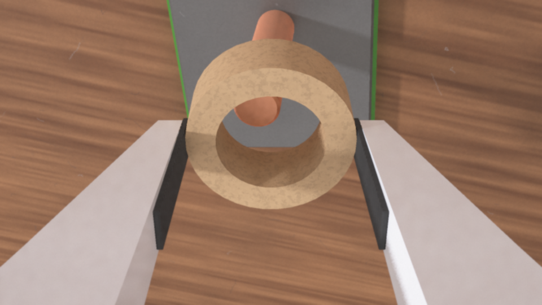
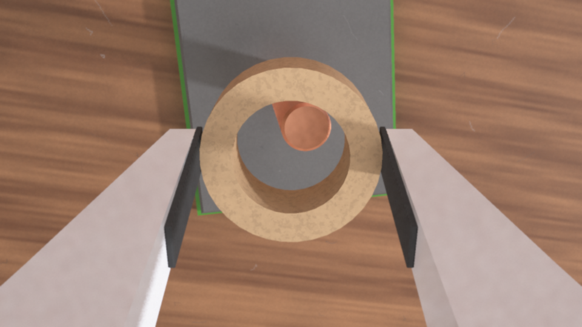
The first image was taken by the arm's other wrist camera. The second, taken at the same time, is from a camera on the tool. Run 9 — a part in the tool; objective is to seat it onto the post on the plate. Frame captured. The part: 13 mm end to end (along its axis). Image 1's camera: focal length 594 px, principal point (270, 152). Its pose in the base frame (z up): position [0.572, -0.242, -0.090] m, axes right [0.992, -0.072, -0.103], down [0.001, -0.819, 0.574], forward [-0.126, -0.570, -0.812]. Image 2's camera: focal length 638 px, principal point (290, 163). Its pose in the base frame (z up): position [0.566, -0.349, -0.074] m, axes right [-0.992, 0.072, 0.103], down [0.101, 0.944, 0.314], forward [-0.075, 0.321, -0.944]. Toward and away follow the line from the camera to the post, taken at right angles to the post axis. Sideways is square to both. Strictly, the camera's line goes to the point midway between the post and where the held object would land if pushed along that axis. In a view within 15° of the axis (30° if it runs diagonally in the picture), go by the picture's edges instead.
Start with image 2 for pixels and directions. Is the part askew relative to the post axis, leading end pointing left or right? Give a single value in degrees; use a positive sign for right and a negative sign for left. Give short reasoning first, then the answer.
Leading end at (291, 139)
10 mm back along its center line: (291, 153)
If it were straight, that would be at (296, 153)
The difference has a component of 4.7 px left
At about 5.07 px/mm, that's 4.7 / 5.07 = 0.9 mm
Its back end leans asin(0.9 / 10) = 5° that way, so its leading end points right
Answer: 5
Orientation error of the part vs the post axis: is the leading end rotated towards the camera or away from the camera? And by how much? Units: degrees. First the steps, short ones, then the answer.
Leading end at (291, 139)
10 mm back along its center line: (291, 153)
If it were straight, that would be at (296, 153)
The difference has a component of 2.1 px towards the camera
At about 4.81 px/mm, that's 2.1 / 4.81 = 0.4 mm
Its back end leans asin(0.4 / 10) = 2° that way, so its leading end points away from the camera
Answer: Away, 2°
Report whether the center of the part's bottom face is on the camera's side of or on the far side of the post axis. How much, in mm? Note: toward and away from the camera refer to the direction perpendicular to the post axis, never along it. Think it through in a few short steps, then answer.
Image 2: leading end at (291, 139), post at (306, 127)
Image 1: leading end at (270, 110), post at (256, 108)
Let g be the gap along the axis, d the offset away from image 2's camera, and s the offset to the right in image 2
s ≈ -4.1 mm
In image 2 it looks 0.8 mm out along the axis: 0.29 g + 0.96 d + 0.05 s = 0.8
In image 1 it looks -0.2 mm out along the axis: 0.53 g - 0.7 d + 0.49 s = -0.2
Solving: g = 3.4 mm, d = 0.0 mm
Answer: 0.0 mm
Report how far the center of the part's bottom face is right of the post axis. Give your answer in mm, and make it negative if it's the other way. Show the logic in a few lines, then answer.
Leading end at (291, 139), post at (306, 127)
Gap along the axis ≈ 3.4 mm
Pushed straight on, it lands at (289, 135)
Its miss has a component of 18.8 px left
Scale that way ≈ 4.61 px/mm
Offset = 18.8 / 4.61 = 4.1 mm
Answer: -4.1
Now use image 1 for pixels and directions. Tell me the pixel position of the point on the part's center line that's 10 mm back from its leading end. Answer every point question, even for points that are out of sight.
(270, 135)
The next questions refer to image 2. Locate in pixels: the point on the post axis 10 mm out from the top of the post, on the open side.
(312, 140)
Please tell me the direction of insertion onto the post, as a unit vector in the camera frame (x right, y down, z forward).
[-0.10, -0.31, 0.94]
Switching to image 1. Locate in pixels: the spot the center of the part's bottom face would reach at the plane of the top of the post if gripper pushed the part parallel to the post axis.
(272, 103)
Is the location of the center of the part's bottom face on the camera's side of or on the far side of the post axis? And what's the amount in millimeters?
Camera's side, 2.3 mm
